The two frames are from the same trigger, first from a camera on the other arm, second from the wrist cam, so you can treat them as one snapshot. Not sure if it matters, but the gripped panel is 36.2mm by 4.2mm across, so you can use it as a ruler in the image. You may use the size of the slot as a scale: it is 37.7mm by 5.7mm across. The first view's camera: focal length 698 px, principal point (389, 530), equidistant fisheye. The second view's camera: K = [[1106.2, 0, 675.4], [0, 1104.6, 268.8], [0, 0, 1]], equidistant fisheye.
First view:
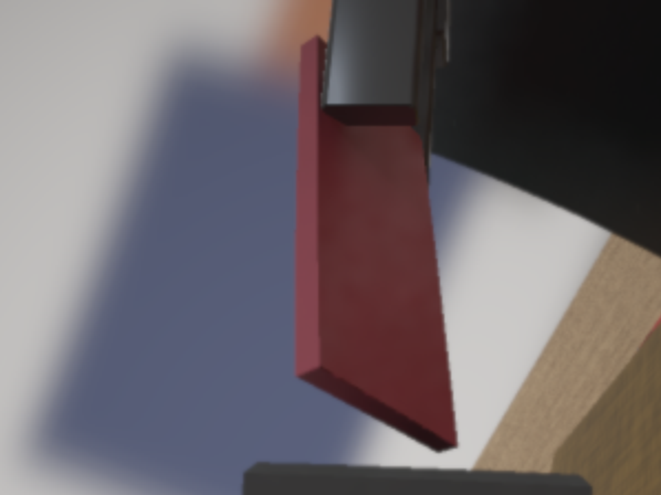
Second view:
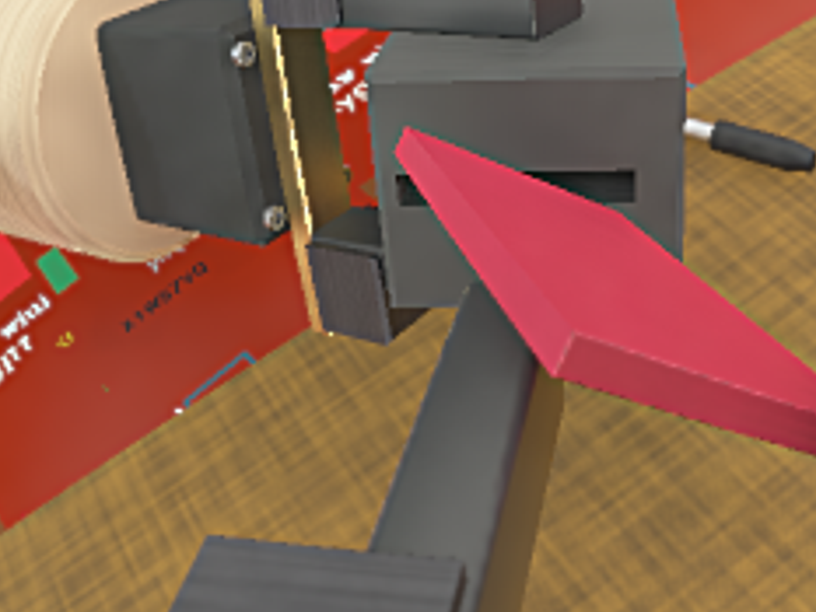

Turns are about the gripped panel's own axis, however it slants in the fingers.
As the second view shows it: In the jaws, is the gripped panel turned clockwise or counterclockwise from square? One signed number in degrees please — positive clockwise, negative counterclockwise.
27
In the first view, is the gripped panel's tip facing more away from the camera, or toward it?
toward
